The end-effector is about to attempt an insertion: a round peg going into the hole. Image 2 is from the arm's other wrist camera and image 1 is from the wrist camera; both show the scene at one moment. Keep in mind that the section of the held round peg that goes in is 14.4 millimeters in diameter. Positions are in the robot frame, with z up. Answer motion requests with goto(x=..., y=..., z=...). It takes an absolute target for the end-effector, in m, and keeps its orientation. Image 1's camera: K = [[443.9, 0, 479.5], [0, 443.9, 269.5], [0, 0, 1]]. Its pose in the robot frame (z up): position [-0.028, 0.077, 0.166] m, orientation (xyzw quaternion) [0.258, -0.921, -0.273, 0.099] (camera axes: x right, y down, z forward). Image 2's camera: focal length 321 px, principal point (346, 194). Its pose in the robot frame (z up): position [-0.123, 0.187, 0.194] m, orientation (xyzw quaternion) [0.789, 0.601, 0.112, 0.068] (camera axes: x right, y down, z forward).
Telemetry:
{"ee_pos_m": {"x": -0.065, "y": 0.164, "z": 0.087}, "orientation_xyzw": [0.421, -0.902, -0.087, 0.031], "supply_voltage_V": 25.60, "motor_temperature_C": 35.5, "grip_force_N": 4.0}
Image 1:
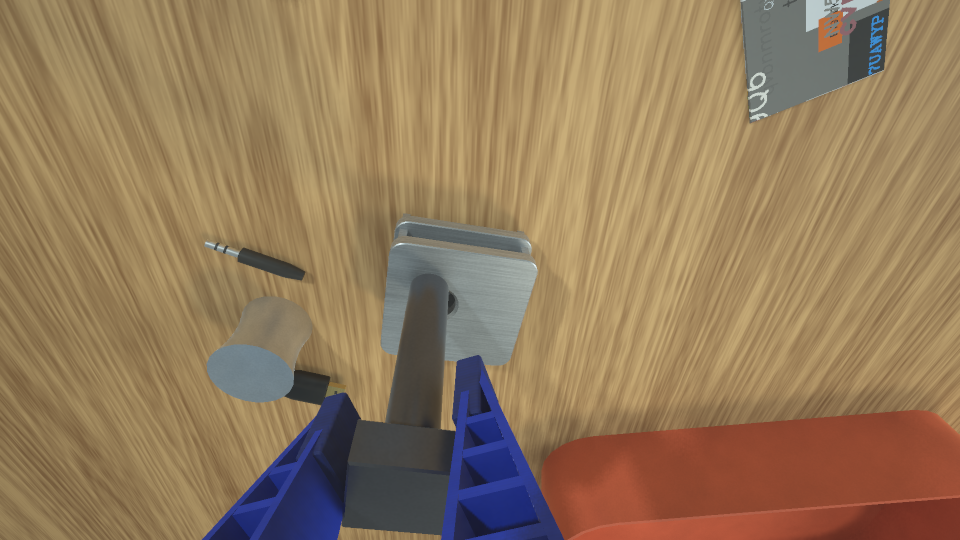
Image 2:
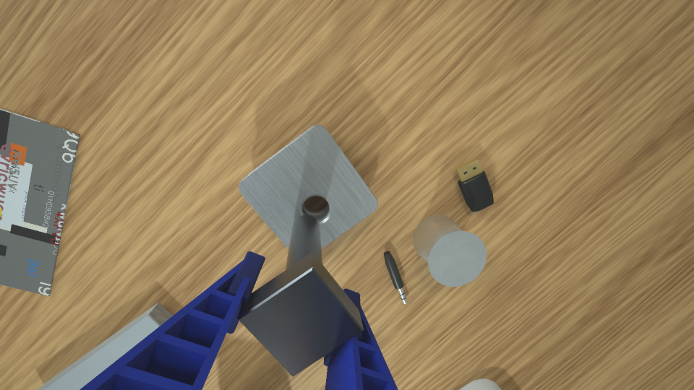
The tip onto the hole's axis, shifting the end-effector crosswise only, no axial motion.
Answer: goto(x=-0.072, y=0.172, z=0.087)
